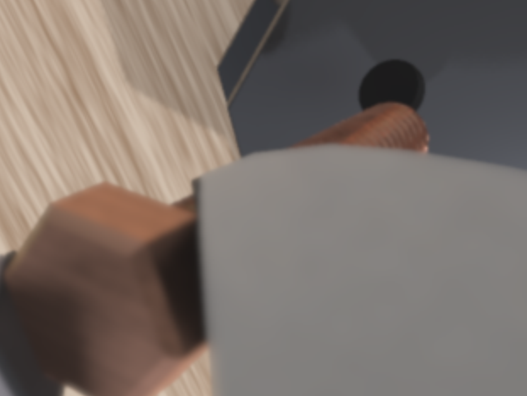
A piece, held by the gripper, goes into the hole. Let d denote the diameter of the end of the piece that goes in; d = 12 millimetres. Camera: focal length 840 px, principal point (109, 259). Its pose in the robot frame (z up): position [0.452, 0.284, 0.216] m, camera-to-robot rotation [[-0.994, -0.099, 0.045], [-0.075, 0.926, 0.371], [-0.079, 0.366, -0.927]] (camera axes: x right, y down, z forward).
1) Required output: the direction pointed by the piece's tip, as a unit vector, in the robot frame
[-0.54, -0.07, -0.84]
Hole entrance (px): (391, 92)
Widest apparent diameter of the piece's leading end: 72 px
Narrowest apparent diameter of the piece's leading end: 70 px
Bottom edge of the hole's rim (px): (387, 124)
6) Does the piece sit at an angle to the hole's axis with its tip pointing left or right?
Right
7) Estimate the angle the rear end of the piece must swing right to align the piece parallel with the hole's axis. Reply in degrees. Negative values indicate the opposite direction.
33.1
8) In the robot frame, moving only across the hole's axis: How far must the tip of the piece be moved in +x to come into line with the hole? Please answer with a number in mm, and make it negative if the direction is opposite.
-5
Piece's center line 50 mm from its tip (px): (235, 228)
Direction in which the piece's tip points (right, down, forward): [0.61, -0.32, 0.73]
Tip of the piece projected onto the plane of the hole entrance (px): (359, 105)
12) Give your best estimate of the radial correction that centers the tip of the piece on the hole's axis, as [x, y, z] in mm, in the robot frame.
[-5.5, -2.9, 0.0]
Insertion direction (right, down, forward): [0.08, -0.37, 0.93]
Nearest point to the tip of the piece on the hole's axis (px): (431, 123)
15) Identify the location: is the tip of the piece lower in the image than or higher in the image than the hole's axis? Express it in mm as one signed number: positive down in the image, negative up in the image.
3
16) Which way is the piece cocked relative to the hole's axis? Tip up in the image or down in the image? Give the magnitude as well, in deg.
Up, 1.6°
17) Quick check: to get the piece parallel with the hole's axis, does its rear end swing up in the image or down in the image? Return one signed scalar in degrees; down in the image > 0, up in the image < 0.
-1.6
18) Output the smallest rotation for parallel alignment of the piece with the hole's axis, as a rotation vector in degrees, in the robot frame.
[4, -33, 0]
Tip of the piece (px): (392, 138)
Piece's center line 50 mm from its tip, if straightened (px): (504, 248)
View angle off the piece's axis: 23.4°
